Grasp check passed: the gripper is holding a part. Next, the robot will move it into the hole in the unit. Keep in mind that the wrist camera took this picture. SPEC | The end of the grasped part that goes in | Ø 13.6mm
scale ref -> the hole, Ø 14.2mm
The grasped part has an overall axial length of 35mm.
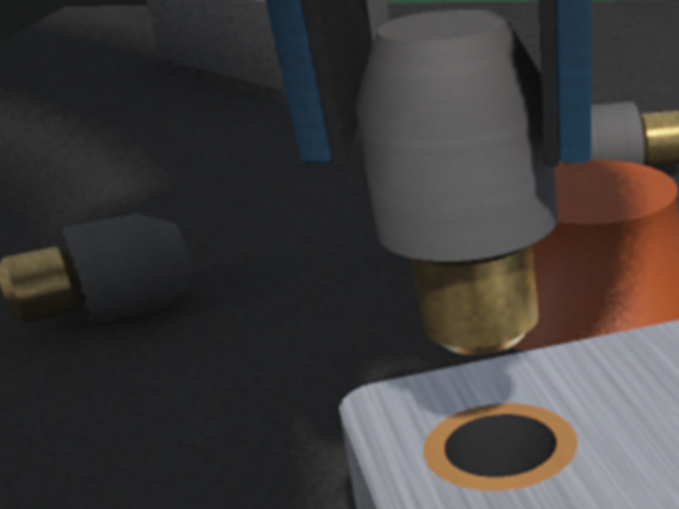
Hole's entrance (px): (500, 444)
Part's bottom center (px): (482, 335)
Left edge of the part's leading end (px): (442, 339)
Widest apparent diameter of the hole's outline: 113 px
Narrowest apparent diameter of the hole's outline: 63 px
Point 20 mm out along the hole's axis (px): (489, 301)
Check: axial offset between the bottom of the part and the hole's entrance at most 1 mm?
No
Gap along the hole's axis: 15.7 mm
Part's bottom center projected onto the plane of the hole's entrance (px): (491, 444)
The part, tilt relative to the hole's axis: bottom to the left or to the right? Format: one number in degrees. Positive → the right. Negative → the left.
2
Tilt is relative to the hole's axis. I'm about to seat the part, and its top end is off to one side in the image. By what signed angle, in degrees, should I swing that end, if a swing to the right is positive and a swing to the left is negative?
2°
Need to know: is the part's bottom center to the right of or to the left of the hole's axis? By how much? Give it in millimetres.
Left, 1.1 mm
